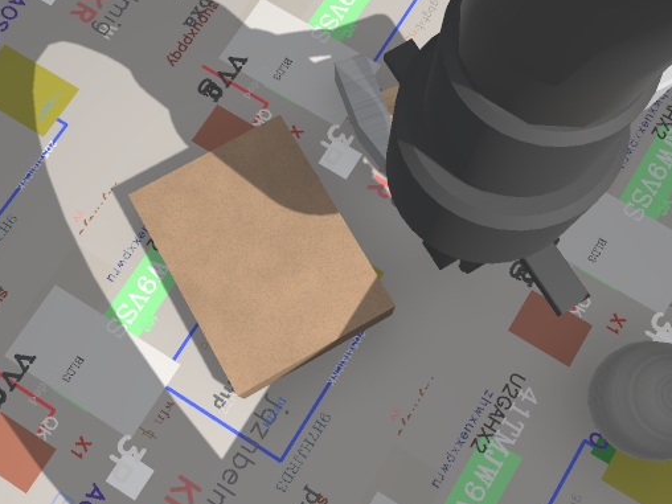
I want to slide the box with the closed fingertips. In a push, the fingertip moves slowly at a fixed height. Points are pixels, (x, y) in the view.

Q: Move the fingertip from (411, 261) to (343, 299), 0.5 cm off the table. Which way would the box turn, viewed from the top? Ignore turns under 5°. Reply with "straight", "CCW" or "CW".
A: CW
